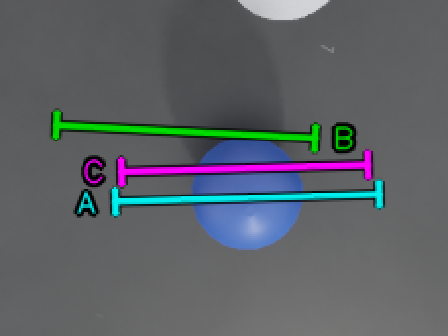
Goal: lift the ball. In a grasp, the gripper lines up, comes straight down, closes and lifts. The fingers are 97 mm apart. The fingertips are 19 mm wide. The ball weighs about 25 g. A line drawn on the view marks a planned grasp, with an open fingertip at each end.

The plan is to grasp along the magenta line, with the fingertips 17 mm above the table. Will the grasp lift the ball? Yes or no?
Yes
